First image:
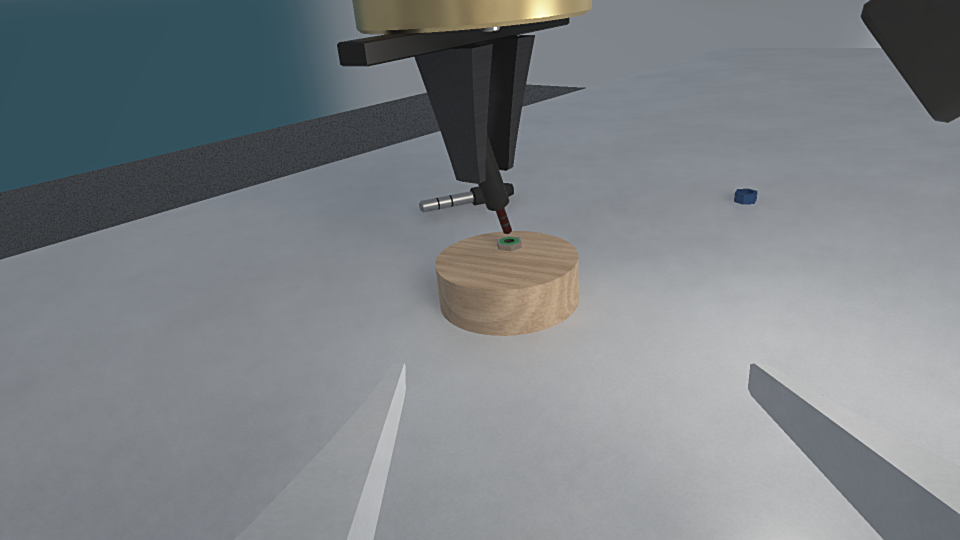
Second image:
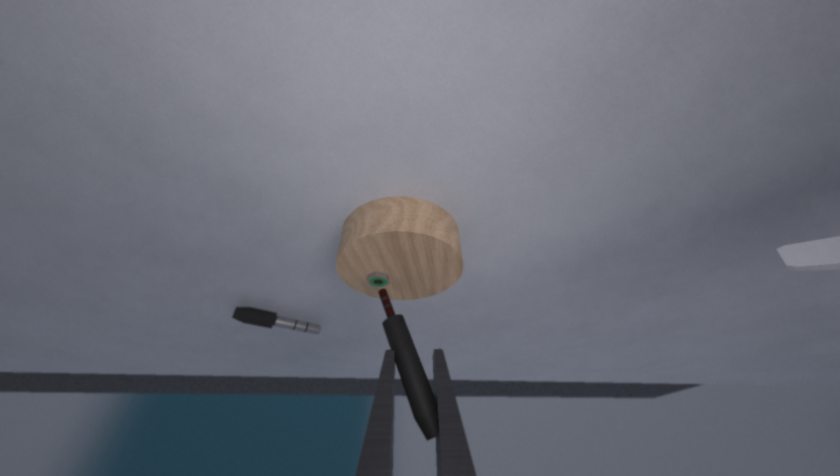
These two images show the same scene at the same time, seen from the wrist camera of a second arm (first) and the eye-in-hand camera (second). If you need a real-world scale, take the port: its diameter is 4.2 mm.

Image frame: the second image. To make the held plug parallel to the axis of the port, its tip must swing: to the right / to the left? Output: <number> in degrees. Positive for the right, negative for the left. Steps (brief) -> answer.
Tip at x=381, y=290
50 mm back along its center line: x=429, y=420
If it were straight, that would be at x=372, y=433
The difference has a component of 55.9 px to the right
At about 3.15 px/mm, that's 55.9 / 3.15 = 17.7 mm
Its rear end leans asin(17.7 / 50) = 21° that way, so its tip points to the left
So: 21

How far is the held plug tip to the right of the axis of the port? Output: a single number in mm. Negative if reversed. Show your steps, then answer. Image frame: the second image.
Tip at x=381, y=290, port at x=378, y=281
Gap along the axis ≈ 4.5 mm
Pushed straight in, it lands at x=382, y=280
Its miss has a component of 4.1 px to the right
Scale that way ≈ 2.37 px/mm
Offset = 4.1 / 2.37 = 1.7 mm
So: 1.7

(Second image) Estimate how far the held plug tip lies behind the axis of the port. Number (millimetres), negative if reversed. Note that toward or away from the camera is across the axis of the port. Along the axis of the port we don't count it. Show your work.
The second image: tip at x=381, y=290, port at x=378, y=281
The first image: tip at x=508, y=232, port at x=509, y=240
Let g be the gap along the axis, d the offset away from the second image's camera, and s the offset to the right in the second image
s ≈ 1.7 mm
In the second image it looks 3.3 mm out along the axis: 0.87 g + 0.5 d = 3.3
In the first image it looks -0.2 mm across the axis (right is positive): -0.75 d - 0.66 s = -0.2
Solving: g = 4.5 mm, d = -1.2 mm
So: -1.2
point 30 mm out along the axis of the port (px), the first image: x=504, y=164
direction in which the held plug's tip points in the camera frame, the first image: [0.30, 0.72, 0.63]
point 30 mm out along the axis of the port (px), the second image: x=373, y=353
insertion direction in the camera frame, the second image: [-0.02, -0.78, 0.62]
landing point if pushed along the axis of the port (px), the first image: x=508, y=243
